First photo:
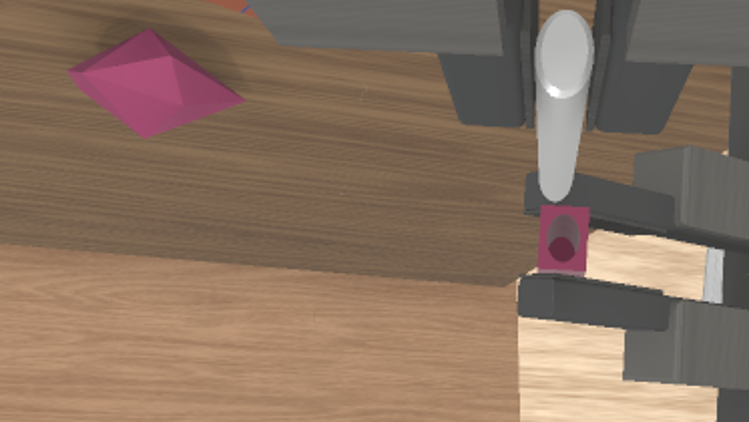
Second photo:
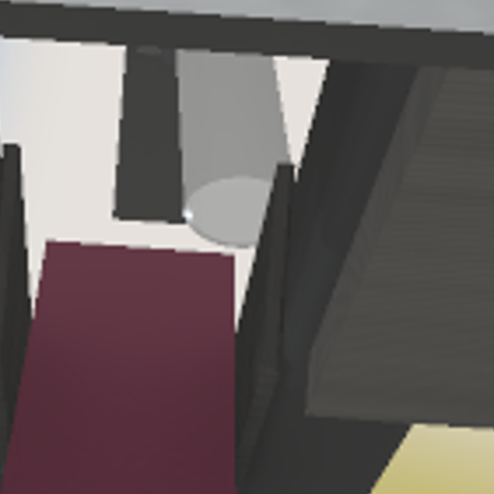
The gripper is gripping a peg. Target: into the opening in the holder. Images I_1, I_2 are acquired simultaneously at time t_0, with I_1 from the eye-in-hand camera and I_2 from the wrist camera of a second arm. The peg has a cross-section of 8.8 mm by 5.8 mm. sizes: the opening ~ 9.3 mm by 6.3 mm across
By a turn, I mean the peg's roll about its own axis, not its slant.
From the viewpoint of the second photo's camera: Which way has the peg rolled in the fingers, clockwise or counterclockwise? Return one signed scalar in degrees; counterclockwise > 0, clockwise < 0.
0
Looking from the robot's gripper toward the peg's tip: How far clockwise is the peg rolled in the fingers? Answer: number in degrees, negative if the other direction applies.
0
